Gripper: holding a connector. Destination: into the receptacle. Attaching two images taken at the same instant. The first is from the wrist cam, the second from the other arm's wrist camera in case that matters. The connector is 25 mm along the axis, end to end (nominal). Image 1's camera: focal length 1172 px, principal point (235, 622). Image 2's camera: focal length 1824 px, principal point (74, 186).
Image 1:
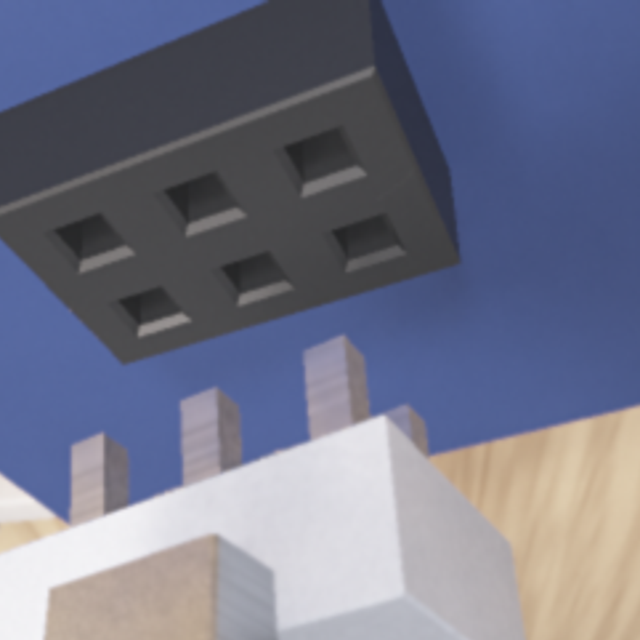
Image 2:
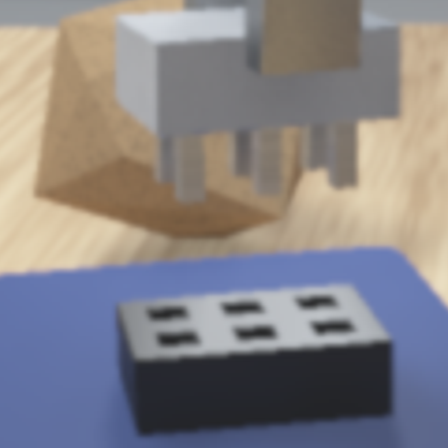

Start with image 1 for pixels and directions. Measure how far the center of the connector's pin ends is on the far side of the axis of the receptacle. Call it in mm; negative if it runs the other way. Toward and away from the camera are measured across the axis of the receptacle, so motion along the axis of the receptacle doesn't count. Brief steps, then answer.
Image 1: leading end at (247, 434), receptacle at (227, 243)
Image 2: leading end at (254, 183), receptacle at (248, 320)
Let g be the gap along the axis, d the offset away from image 1's camera, and s the offset to the right in image 1
s ≈ 1.3 mm
In image 1 it looks 16.2 mm out along the axis: 0.77 g + 0.64 d = 16.2
In image 2 it looks 20.9 mm out along the axis: 0.94 g - 0.32 d - 0.08 s = 20.9
Solving: g = 22.0 mm, d = -1.1 mm
Answer: -1.1
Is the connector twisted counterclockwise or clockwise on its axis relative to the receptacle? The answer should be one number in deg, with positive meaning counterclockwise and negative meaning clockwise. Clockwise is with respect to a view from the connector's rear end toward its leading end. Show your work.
Across its leading end, its midline runs from (124, 480) to (386, 381)
Matched to the receptacle, that would run from (113, 472) to (394, 392)
So it's rolled about 8° counterclockwise
Answer: 8
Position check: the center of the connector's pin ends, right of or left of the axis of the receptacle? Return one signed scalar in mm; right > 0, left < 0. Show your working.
Leading end at (247, 434), receptacle at (227, 243)
Gap along the axis ≈ 21.9 mm
Pushed straight in, it lands at (240, 235)
Its miss has a component of 13.1 px right
Scale that way ≈ 10.31 px/mm
Offset = 13.1 / 10.31 = 1.3 mm
Answer: 1.3
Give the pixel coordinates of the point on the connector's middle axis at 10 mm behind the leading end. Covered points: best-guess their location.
(252, 534)
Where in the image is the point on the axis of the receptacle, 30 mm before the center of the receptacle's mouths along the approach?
(235, 520)
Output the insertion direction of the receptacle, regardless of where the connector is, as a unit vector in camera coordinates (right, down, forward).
[-0.03, -0.93, 0.37]
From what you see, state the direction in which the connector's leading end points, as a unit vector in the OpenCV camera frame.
[-0.04, -0.92, 0.39]
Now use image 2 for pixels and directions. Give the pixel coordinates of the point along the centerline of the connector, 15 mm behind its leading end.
(254, 87)
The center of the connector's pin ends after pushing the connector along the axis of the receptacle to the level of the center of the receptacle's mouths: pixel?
(258, 318)
